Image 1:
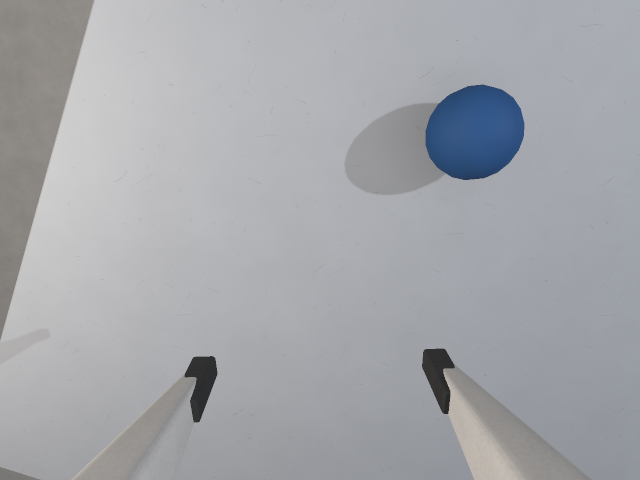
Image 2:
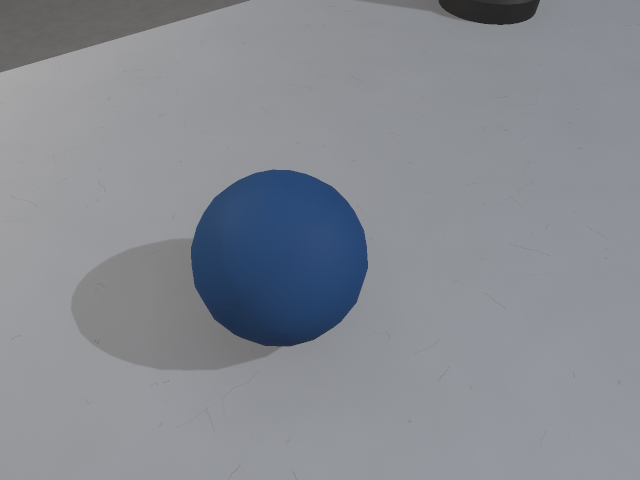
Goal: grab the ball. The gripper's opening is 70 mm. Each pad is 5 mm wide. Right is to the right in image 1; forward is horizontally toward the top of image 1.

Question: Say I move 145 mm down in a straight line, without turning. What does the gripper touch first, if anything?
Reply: Nothing
